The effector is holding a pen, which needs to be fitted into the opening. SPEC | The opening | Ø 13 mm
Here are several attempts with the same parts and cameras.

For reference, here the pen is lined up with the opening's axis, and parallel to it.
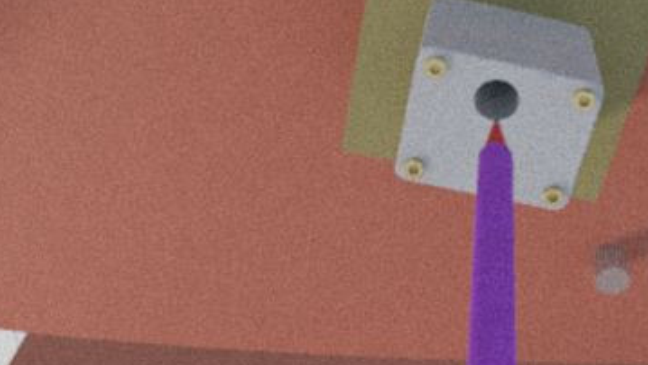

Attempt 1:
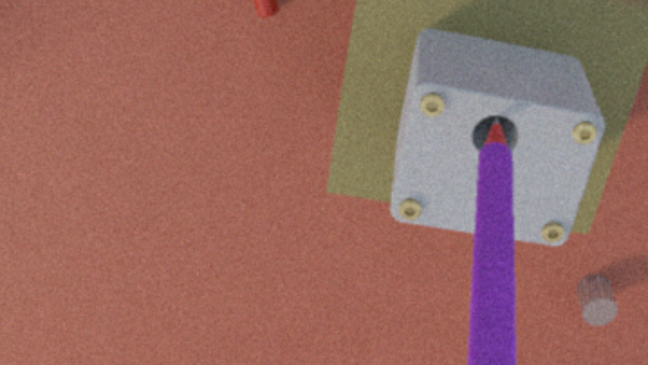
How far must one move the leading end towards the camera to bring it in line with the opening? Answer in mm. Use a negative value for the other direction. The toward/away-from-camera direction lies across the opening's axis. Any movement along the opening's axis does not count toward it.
-5.4

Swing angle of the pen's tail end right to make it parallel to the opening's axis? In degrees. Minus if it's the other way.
4

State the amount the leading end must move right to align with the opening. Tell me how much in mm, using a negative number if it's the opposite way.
-0.9

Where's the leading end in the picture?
x=496, y=118

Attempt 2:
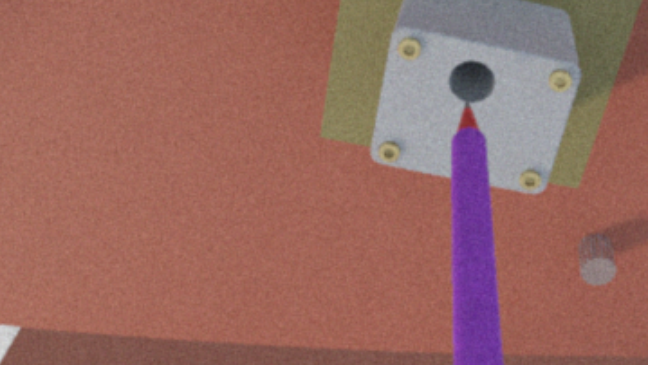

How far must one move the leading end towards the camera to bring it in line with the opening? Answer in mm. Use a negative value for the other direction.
0.8

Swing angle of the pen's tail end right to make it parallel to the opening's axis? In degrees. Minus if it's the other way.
-3

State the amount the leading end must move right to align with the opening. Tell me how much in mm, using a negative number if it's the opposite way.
0.8

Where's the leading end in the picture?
x=467, y=102

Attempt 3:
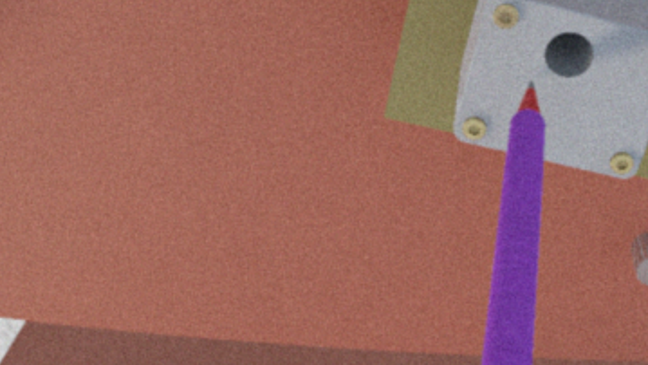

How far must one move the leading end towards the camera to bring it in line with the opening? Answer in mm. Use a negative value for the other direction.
5.3

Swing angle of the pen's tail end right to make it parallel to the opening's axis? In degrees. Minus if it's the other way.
5

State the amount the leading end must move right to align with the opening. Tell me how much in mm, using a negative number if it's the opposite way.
10.7

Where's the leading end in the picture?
x=531, y=81

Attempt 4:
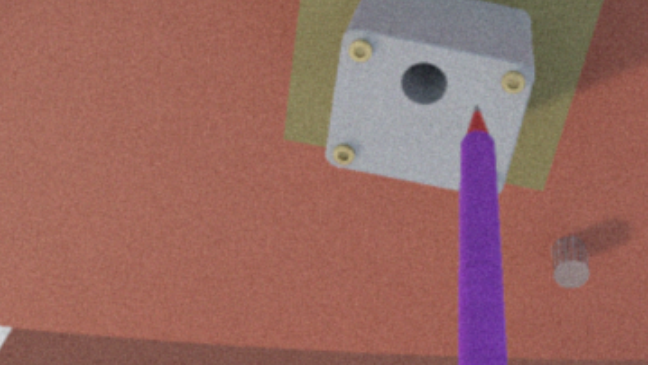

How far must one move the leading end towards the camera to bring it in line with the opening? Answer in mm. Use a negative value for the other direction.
0.5

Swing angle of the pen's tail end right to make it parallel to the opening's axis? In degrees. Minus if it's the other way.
-2

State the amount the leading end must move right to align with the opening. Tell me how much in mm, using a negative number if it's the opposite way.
-15.0

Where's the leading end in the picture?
x=477, y=105

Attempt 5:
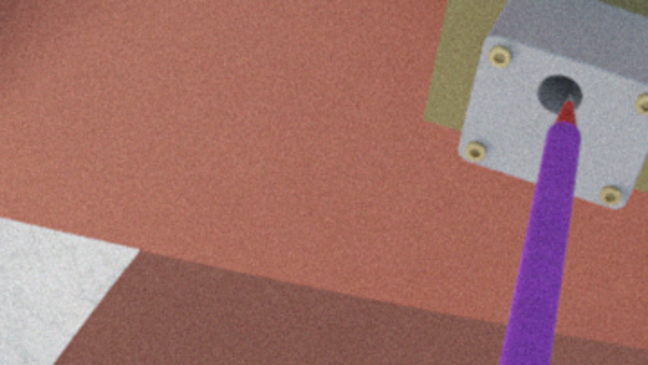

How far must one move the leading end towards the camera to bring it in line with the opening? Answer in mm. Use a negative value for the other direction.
-7.1

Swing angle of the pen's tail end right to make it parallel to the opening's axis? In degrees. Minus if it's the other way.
-4

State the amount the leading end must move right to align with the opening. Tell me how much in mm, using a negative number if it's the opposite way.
-2.8

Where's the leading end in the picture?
x=570, y=95
